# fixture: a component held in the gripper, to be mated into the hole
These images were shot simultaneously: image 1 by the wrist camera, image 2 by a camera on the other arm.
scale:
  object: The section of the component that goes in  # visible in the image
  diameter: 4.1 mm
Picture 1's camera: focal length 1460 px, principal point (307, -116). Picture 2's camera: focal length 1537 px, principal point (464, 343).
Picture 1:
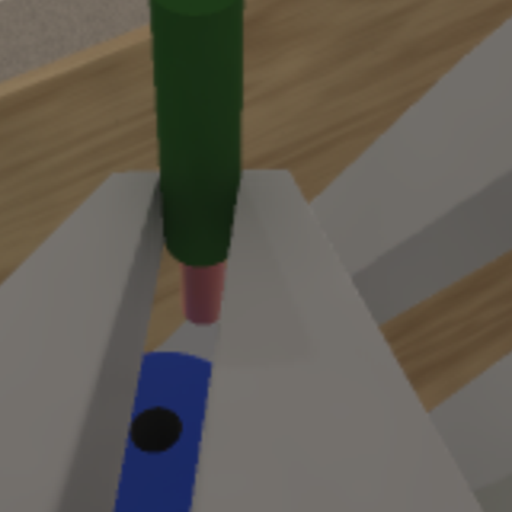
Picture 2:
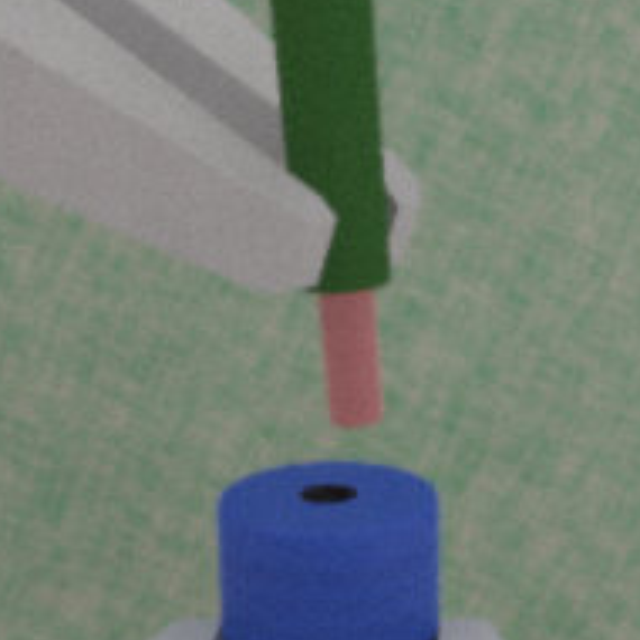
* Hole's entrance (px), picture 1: (155, 429)
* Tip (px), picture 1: (203, 307)
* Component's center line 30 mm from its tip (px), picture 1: (198, 77)
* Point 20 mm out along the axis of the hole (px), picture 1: (137, 286)
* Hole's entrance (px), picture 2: (328, 493)
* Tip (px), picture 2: (356, 419)
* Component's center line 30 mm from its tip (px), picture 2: (321, 5)
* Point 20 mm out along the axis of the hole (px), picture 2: (322, 247)
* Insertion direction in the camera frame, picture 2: [0.00, 0.97, 0.23]
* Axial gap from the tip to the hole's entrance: 8.5 mm
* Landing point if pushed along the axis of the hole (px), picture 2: (358, 527)
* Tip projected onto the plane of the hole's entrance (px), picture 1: (209, 364)

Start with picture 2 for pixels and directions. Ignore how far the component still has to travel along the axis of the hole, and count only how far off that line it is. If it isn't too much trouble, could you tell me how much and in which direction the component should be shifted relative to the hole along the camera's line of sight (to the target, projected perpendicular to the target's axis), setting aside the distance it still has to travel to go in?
8.0 mm away from the camera

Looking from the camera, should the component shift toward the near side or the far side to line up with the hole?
Far side

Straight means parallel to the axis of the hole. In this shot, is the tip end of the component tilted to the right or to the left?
It's tilted to the right.
